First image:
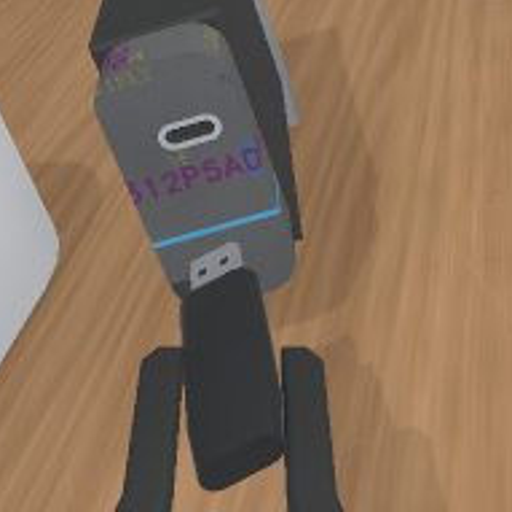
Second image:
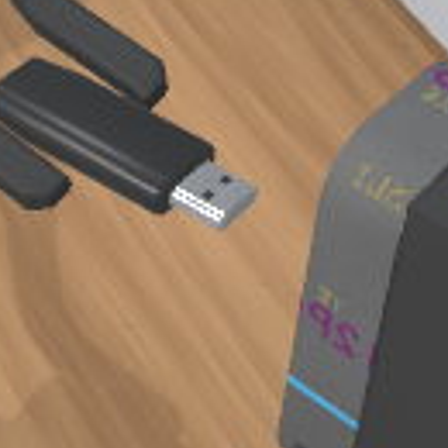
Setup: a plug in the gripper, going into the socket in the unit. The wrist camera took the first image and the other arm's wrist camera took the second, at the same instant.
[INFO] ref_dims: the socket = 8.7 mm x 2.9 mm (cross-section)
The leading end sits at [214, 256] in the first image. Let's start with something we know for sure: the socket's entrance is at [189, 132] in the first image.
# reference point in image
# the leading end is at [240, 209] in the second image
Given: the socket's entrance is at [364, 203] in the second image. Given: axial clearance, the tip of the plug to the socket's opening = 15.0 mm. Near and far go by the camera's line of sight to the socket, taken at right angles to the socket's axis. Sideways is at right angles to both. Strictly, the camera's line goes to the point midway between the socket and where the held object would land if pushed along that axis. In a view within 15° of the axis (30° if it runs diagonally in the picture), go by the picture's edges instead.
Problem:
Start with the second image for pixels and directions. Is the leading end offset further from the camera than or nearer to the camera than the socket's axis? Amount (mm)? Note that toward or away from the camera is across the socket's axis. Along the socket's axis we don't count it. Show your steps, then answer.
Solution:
The second image: leading end at [240, 209], socket at [364, 203]
The first image: leading end at [214, 256], socket at [189, 132]
Let g be the gap along the axis, d the offset away from the second image's camera, and s the offset downward in the second image
s ≈ 8.0 mm
In the second image it looks 11.2 mm out along the axis: 0.94 g - 0.33 d + 0.01 s = 11.2
In the first image it looks 17.7 mm out along the axis: 0.59 g + 0.77 d + 0.25 s = 17.7
Solving: g = 15.0 mm, d = 8.9 mm
Answer: Further, 8.9 mm
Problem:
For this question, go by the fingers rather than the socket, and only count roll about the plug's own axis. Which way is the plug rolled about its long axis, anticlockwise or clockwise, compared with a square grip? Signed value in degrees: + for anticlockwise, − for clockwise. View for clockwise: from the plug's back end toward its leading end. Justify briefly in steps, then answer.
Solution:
Across its leading end, its midline runs from [238, 218] to [242, 201]
Square in the fingers, that would run from [240, 215] to [239, 204]
So it's rolled about 27° anticlockwise
Answer: 27
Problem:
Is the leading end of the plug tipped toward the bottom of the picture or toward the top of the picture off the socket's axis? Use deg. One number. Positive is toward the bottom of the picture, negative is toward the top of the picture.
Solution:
-5
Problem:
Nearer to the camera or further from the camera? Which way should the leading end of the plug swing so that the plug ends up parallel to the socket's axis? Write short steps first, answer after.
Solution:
Leading end at [240, 209]
30 mm back along its center line: [25, 91]
If it were straight, that would be at [43, 77]
The difference has a component of 8.5 px nearer to the camera
At about 4.06 px/mm, that's 8.5 / 4.06 = 2.1 mm
Its back end leans asin(2.1 / 30) = 4° that way, so its leading end points further from the camera
Answer: Nearer
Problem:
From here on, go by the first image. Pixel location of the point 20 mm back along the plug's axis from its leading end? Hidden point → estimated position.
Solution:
[229, 371]
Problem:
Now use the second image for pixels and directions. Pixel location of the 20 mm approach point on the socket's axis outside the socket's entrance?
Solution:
[218, 108]
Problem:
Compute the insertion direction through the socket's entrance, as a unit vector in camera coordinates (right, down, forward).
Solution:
[0.76, 0.46, -0.45]
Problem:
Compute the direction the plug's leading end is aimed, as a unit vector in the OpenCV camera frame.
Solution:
[0.83, 0.41, -0.38]
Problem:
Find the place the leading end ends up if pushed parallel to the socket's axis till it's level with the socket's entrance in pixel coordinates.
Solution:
[347, 281]
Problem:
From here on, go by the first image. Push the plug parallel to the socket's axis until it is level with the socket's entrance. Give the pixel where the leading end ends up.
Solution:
[215, 188]
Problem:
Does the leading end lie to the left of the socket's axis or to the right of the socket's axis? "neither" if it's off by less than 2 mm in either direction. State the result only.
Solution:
Right
